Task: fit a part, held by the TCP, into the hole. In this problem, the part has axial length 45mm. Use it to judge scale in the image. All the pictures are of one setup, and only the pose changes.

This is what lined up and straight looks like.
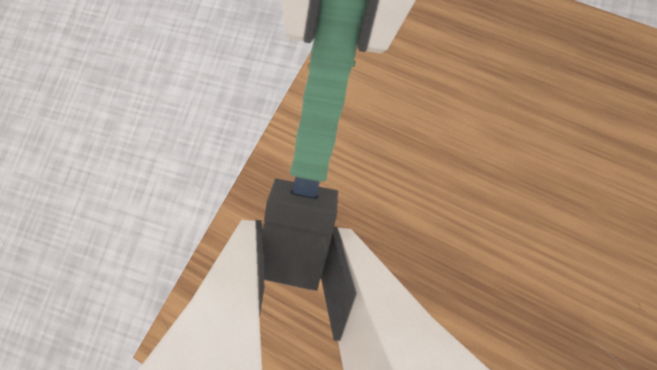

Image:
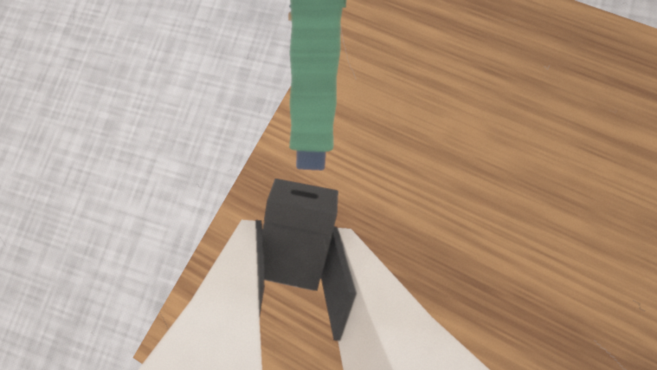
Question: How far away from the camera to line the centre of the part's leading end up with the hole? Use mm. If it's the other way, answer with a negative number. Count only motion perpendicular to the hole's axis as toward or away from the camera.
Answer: 8.8
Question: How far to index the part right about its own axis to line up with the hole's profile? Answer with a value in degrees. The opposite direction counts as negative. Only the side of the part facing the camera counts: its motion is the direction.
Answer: 0

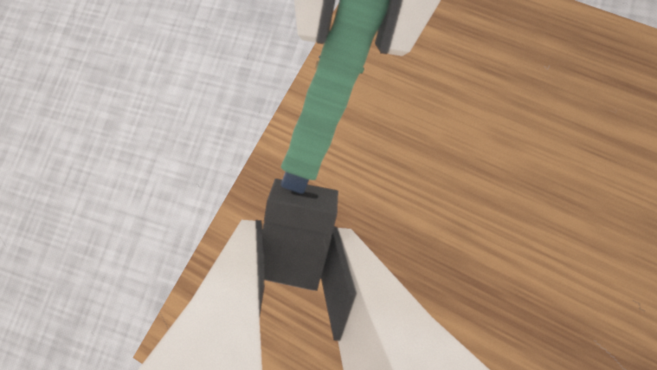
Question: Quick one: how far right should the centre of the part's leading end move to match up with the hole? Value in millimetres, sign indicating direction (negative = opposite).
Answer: 3.1
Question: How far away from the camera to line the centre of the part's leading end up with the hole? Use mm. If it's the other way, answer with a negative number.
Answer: -0.6
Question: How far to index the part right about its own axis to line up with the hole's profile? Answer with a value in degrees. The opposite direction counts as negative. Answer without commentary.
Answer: -1

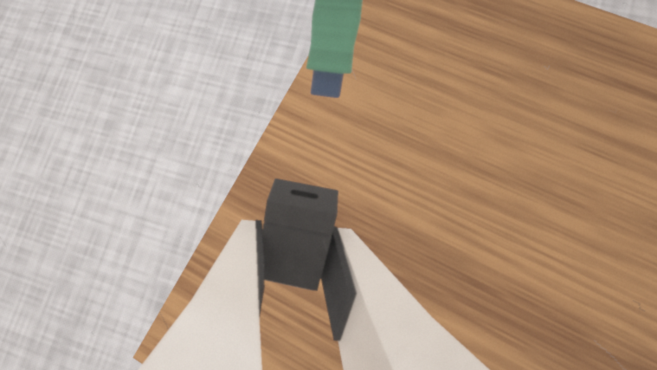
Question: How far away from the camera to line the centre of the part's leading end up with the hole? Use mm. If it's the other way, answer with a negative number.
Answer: 3.6
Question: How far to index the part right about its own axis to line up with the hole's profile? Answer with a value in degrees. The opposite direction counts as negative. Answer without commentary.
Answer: 6

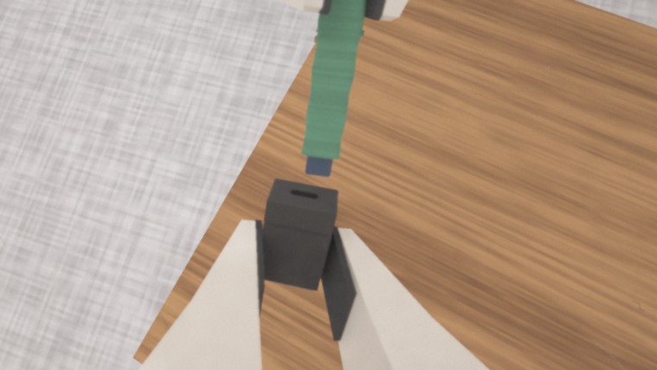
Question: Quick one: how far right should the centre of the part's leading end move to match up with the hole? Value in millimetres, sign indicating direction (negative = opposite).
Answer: -2.0
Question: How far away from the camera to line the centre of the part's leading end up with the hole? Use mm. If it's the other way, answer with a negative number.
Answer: -0.7
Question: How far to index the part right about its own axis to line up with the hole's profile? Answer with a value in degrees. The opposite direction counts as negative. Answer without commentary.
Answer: 1
